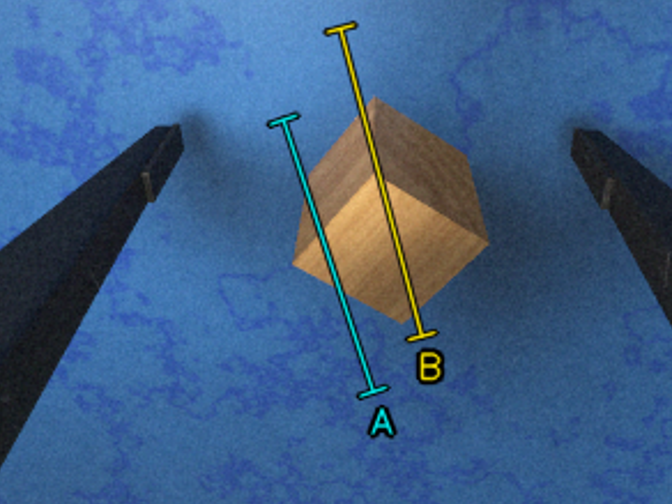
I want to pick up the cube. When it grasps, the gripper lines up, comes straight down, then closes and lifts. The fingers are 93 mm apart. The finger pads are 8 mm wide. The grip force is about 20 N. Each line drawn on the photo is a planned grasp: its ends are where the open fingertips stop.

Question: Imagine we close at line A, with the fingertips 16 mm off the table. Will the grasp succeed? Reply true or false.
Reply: false
